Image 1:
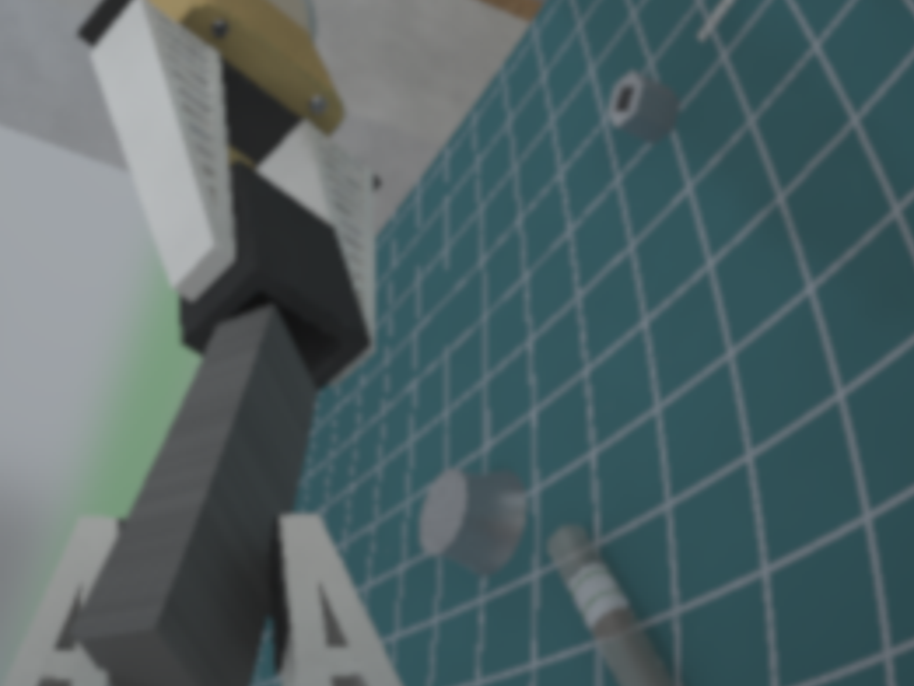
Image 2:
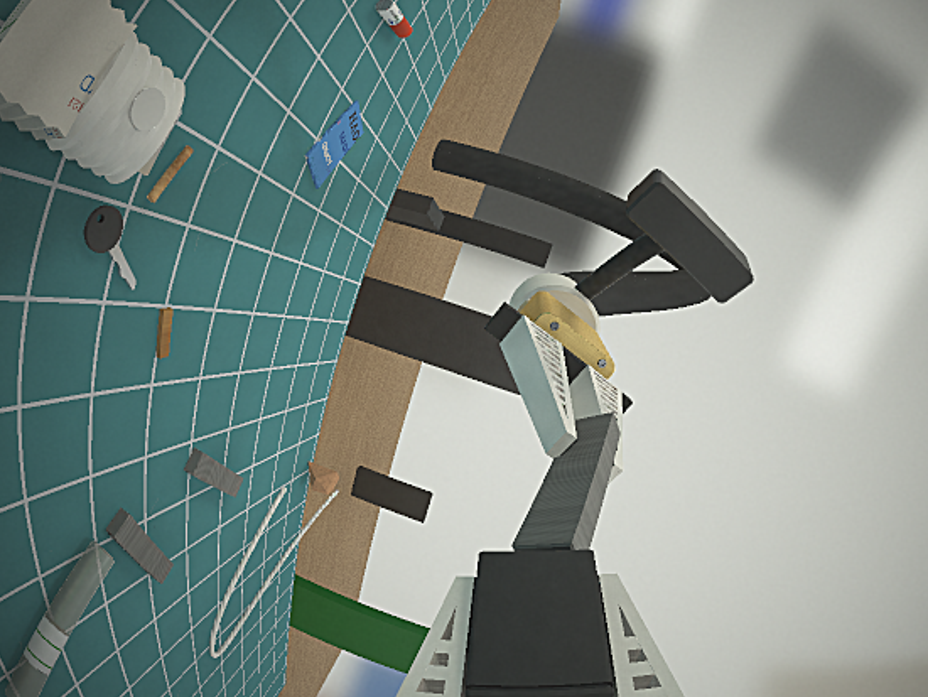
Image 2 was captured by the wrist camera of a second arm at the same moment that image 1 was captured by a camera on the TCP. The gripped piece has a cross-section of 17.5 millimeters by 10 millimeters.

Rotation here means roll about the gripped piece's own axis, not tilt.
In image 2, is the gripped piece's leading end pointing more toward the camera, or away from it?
Toward
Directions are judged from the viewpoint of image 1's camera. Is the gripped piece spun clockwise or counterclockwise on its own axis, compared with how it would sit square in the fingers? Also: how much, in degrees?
Counterclockwise, 27°
